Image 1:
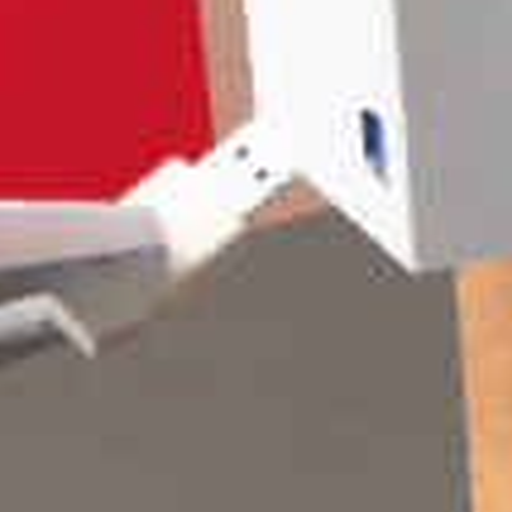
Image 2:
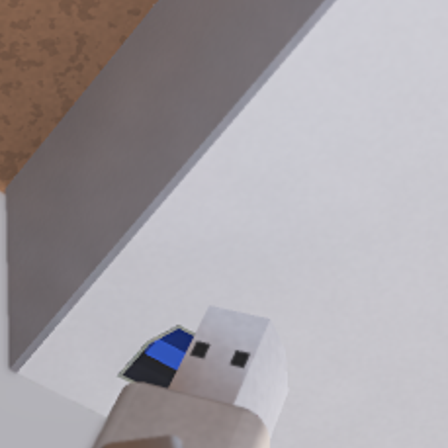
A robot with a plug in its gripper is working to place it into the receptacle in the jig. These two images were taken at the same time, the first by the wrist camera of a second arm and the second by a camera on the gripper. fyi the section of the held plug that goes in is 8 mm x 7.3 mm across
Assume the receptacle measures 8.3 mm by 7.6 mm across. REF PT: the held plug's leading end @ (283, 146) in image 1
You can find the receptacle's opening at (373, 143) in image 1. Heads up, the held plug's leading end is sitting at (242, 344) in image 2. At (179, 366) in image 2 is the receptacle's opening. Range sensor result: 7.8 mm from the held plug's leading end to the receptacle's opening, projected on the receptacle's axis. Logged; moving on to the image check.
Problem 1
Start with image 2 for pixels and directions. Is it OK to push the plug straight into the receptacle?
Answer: Not yet. Swing the plug's back end 27° to the right and 8° away from the viewer, pivoting on its tip. Twist it 42° clockwise, as seen from its back end. Shift the plug 6.2 mm to the left and 9.2 mm away from the viewer. Then slide it straight in.
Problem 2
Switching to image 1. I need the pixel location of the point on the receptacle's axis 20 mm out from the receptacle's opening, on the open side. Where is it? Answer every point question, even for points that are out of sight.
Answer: (211, 172)
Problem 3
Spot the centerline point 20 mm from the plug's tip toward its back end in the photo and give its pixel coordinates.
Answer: (160, 247)
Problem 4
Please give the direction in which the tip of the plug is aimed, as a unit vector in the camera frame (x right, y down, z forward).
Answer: [0.66, -0.65, 0.37]
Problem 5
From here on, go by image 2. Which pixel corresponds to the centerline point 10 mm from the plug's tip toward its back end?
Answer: (206, 427)
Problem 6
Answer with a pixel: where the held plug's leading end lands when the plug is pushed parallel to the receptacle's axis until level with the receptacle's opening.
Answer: (228, 281)
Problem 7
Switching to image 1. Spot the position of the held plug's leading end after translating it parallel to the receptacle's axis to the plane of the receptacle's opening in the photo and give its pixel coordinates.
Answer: (344, 136)
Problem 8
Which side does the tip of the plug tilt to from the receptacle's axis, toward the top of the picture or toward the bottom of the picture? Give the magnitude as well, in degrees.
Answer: 27° up
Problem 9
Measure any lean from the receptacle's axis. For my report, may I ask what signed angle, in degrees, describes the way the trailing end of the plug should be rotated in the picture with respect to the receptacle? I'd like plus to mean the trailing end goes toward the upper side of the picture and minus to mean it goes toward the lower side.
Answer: +27°
